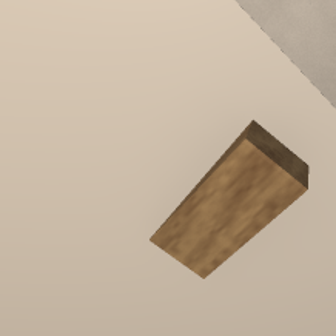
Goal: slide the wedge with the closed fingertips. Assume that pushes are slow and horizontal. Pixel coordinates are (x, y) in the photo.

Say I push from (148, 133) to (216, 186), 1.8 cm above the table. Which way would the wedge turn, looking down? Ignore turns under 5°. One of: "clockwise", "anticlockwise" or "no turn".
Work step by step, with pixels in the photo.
In the photo, it goes mostly right.
The center of mass is at (239, 194). Projected to the push's height, it's at (237, 200).
The push's line passes through the center of mass.
Pushing right, through the center of mass, slides it with almost no turn.
Answer: no turn
